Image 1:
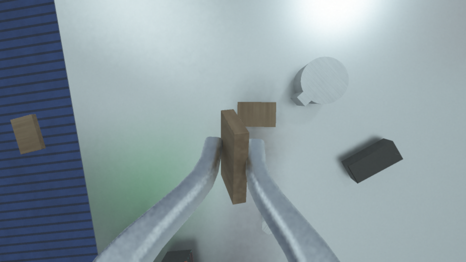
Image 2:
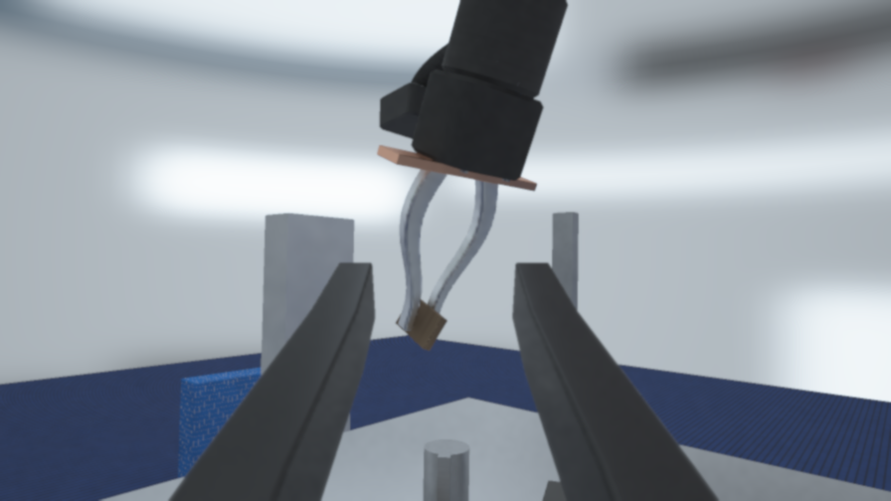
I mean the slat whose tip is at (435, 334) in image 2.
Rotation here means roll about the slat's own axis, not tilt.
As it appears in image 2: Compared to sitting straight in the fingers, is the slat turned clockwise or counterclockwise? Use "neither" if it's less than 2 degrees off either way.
Clockwise
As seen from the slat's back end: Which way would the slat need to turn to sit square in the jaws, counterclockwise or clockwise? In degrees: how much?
Clockwise, 19 degrees
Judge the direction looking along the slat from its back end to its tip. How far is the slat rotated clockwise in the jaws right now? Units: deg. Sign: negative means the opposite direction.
-19
